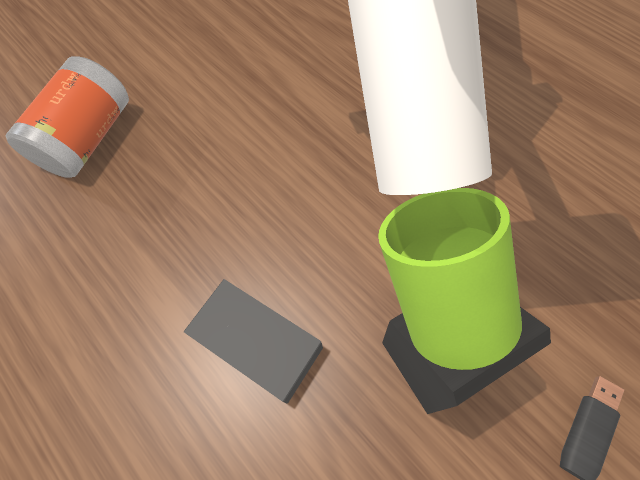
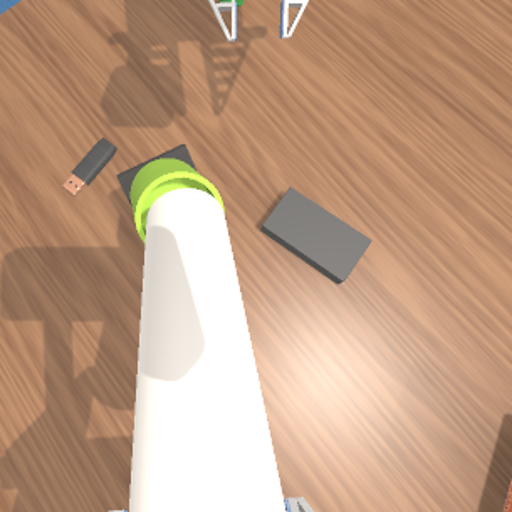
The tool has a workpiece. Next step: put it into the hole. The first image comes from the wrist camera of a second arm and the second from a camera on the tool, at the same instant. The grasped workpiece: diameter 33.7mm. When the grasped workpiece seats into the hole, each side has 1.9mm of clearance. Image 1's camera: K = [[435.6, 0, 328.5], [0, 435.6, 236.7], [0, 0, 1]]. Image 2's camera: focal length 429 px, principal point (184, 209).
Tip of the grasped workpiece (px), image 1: (433, 181)
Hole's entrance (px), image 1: (440, 223)
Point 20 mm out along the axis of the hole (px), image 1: (429, 171)
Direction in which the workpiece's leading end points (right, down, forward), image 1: [0.19, 0.95, 0.26]
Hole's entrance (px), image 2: (180, 216)
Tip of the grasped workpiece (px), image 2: (185, 221)
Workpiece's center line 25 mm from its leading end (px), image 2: (188, 259)
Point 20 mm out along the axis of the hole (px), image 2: (187, 228)
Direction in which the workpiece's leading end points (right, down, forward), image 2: [-0.04, -0.55, 0.83]
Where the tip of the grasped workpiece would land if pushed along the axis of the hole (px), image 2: (179, 211)
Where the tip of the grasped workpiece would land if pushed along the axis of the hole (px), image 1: (443, 226)
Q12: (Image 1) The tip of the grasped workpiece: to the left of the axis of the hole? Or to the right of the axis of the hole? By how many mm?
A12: Right, 1 mm
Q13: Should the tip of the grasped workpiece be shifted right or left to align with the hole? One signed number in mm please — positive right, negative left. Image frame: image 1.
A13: -1
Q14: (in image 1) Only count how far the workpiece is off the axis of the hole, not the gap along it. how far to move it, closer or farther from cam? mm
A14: farther, 2 mm
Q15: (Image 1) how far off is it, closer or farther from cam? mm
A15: closer, 2 mm
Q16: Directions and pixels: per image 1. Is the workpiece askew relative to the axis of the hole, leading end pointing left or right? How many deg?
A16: Left, 5°
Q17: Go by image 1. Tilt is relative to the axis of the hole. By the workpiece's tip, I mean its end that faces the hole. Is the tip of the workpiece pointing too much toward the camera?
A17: Yes
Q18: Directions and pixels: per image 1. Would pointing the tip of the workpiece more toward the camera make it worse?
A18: Yes
